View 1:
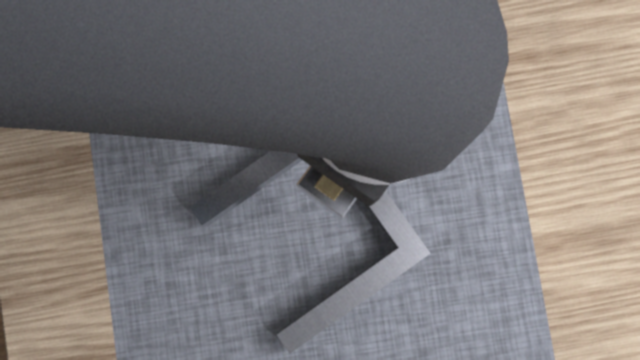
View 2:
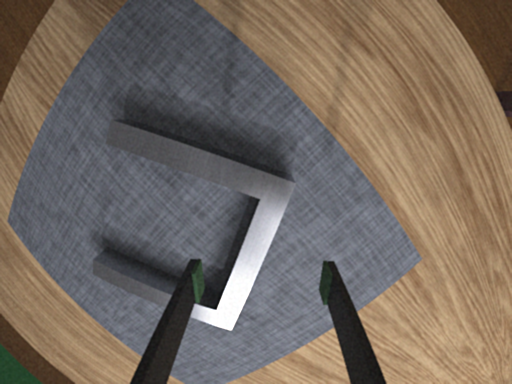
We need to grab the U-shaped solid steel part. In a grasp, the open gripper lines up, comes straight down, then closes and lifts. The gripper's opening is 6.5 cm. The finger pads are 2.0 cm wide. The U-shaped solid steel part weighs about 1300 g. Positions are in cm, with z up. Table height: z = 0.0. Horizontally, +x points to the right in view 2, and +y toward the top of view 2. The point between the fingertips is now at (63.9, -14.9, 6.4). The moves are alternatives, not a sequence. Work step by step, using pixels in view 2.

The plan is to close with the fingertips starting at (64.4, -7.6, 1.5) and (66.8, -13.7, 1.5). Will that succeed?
Open fingertips: (271, 133) and (304, 221)
Their height above the table: 1.5 cm
Way in: clear.
The fingers overlap it by 1.1 cm from their tips.
They meet a corner or a slope.
That's too steep for friction to hold.
Answer: No.

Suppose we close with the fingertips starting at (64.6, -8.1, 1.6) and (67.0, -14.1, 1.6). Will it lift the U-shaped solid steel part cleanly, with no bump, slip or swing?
Open fingertips: (275, 140) and (307, 227)
Their height above the table: 1.6 cm
Way in: clear.
The fingers overlap it by 1.0 cm from their tips.
They meet a corner or a slope.
That's too steep for friction to hold.
Answer: No.
